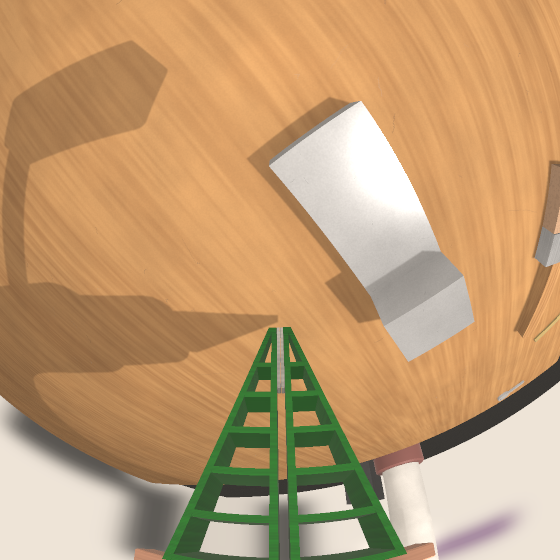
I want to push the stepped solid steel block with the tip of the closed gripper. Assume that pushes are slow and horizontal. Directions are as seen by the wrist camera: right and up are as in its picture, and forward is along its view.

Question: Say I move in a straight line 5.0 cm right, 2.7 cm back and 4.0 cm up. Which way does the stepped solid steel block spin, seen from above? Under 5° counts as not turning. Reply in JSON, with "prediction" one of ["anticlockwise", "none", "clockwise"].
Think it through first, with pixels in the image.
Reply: The push goes from (279, 330) to (387, 254).
In the image, it goes mostly right.
The center of mass is at (398, 260).
The push's line passes above the center of mass.
Pushing right, above the center of mass, turns it clockwise.
Answer: {"prediction": "clockwise"}
